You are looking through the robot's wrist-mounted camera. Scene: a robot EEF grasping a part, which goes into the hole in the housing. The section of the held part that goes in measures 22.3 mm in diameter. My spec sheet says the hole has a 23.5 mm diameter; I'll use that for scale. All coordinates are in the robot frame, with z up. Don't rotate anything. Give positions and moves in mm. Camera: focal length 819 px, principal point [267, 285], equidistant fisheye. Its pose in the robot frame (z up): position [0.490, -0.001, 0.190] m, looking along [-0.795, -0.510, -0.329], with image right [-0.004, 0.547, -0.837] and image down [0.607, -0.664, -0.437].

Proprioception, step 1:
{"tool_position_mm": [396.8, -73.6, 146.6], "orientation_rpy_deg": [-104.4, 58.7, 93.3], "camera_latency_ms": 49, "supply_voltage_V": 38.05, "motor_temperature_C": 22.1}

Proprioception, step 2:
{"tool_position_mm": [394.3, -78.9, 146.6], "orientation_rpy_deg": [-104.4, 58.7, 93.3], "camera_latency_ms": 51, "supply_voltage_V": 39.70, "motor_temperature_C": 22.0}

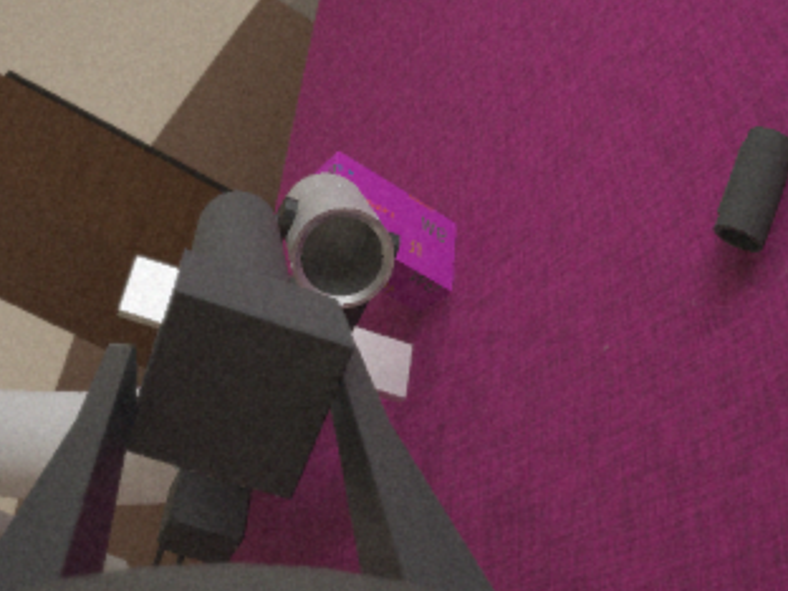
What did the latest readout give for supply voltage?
39.70 V
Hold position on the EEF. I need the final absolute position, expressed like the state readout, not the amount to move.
[394.3, -78.9, 146.6]
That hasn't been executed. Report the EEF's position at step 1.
[396.8, -73.6, 146.6]
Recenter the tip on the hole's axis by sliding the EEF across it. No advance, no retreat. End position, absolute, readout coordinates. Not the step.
[396.1, -70.0, 117.3]
